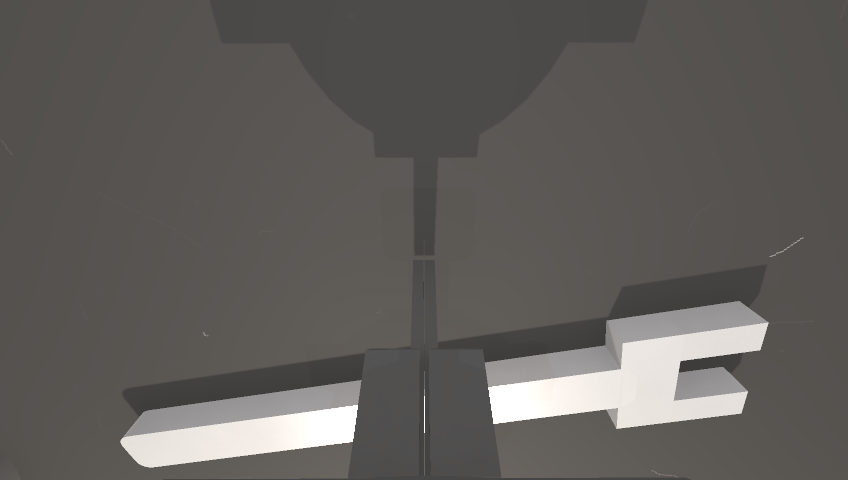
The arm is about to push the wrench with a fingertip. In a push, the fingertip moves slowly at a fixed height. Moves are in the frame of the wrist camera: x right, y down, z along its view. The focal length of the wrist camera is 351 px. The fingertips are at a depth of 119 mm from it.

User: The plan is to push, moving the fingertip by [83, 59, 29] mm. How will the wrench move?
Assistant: It slides, and turns clockwise by about 15° (seen from above).
